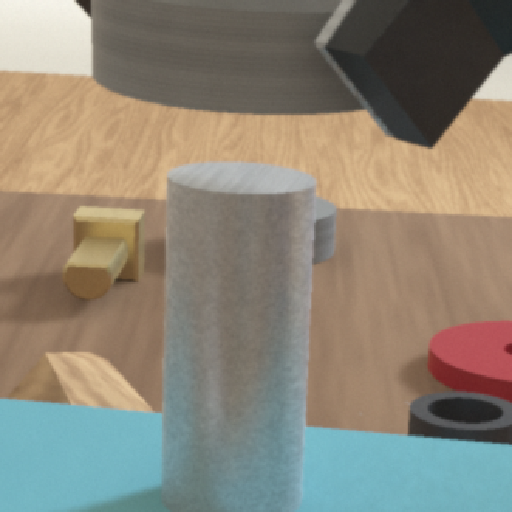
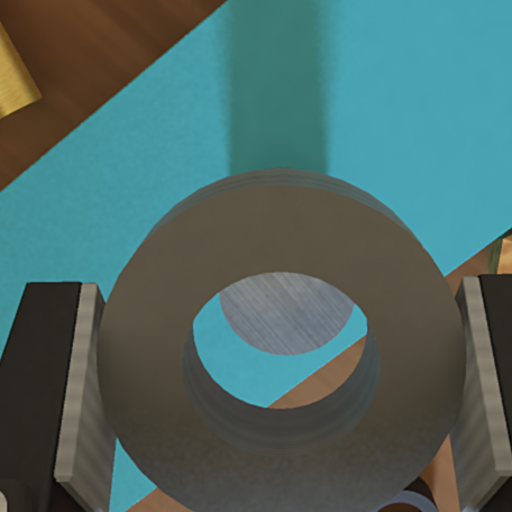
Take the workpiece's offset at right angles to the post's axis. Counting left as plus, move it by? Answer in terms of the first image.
1.1 mm
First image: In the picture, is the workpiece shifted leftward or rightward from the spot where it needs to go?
It's shifted rightward.
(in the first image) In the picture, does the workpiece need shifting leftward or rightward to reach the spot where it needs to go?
It needs shifting leftward.
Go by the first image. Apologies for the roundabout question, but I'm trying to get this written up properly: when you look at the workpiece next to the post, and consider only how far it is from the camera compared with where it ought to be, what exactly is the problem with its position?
It's too close to the camera
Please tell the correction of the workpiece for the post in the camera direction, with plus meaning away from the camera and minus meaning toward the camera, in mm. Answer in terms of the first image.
+1.0 mm
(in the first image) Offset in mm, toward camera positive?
1.0 mm
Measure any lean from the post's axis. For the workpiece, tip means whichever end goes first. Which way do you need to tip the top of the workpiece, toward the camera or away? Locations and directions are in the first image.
away
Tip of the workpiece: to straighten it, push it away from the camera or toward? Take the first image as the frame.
Toward
